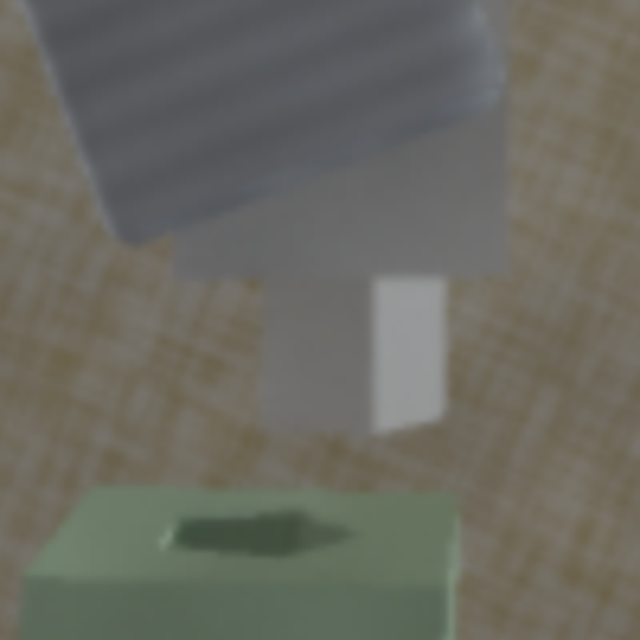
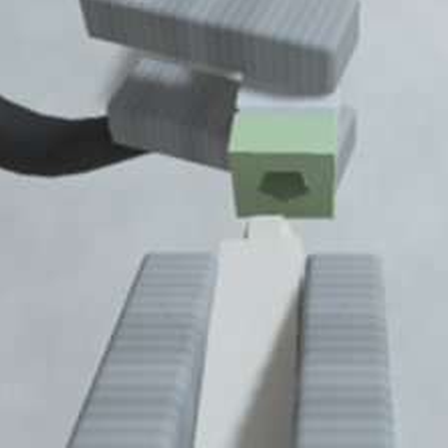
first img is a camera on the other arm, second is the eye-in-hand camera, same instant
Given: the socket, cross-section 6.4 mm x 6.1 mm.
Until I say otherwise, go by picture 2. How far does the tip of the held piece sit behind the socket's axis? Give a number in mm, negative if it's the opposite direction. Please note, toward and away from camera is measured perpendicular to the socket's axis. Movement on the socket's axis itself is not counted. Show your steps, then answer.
Picture 2: tip at (267, 229), socket at (283, 186)
Picture 1: tip at (345, 420), socket at (256, 532)
Let g be the gap along the axis, d the offset away from picture 2's camera, and s the offset to the right in picture 2
s ≈ -1.3 mm
In picture 2 it looks 5.0 mm out along the axis: 0.8 g + 0.6 d = 5.0
In picture 1 it looks 2.7 mm across the axis (right is positive): 0.98 d + 0.2 s = 2.7
Solving: g = 4.0 mm, d = 3.0 mm
=> 3.0
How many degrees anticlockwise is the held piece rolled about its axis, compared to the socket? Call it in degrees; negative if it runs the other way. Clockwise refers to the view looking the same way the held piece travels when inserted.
3
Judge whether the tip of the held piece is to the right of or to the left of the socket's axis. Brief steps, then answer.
Tip at (267, 229), socket at (283, 186)
Gap along the axis ≈ 4.0 mm
Pushed straight in, it lands at (271, 201)
Its miss has a component of 10.8 px to the left
Scale that way ≈ 8.15 px/mm
Offset = 10.8 / 8.15 = 1.3 mm
=> left
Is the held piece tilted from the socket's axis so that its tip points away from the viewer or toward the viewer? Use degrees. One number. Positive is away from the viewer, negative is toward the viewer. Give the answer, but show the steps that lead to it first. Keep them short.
If it were straight, the held piece would be seen about 56° from end-on
It's seen about 54° from end-on
Its back end leans 56 - 54 = 2° toward the viewer, so its tip points away from the viewer
=> 2
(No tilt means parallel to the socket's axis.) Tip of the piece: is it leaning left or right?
Left.
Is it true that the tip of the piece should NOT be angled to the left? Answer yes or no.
yes
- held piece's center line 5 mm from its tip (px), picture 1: (345, 262)
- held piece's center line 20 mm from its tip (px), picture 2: (255, 399)
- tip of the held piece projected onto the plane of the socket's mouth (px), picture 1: (341, 546)
